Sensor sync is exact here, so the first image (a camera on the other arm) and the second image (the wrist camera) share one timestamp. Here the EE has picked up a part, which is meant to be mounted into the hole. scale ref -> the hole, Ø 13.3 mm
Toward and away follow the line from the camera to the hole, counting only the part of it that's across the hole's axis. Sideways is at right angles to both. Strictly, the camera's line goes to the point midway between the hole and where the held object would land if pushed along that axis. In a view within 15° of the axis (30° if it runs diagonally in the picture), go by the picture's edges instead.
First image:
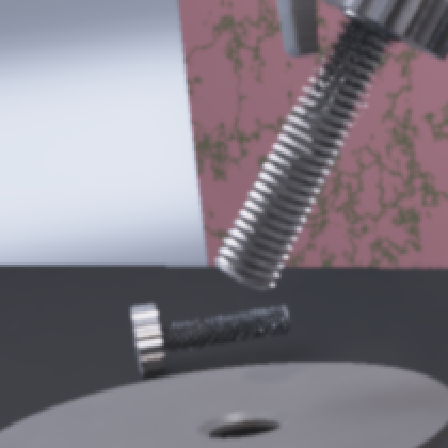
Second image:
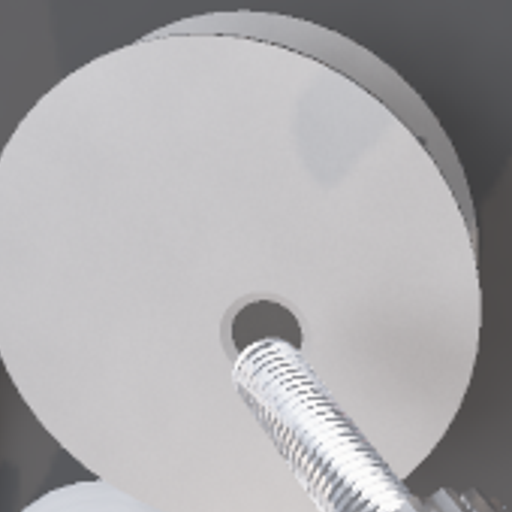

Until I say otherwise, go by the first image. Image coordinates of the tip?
(243, 275)
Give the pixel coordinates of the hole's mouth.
(243, 424)
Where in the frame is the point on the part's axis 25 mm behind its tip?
(304, 153)
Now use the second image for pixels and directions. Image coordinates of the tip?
(265, 368)
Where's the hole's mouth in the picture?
(265, 337)
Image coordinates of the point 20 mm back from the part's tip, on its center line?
(317, 439)
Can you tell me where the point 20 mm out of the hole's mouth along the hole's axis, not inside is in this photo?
(247, 381)
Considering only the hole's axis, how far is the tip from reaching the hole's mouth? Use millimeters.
26 mm
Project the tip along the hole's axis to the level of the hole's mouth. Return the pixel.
(288, 311)
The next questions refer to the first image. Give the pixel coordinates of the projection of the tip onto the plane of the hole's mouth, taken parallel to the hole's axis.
(261, 413)
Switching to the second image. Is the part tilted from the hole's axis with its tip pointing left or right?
left
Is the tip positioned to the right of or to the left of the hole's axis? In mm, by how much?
2 mm right
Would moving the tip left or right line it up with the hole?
left
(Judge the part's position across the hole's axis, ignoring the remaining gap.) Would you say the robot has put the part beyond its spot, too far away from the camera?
No
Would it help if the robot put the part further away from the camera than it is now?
Yes
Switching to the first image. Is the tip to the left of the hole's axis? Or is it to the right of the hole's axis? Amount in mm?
4 mm right
